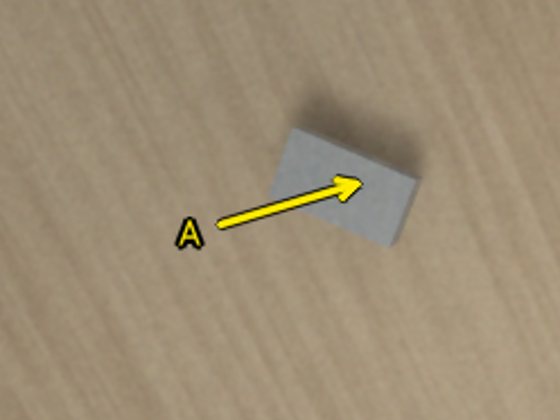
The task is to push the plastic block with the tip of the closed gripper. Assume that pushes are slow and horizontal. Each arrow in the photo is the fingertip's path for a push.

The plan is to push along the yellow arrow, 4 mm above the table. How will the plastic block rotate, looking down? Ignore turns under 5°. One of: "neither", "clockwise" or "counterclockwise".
clockwise
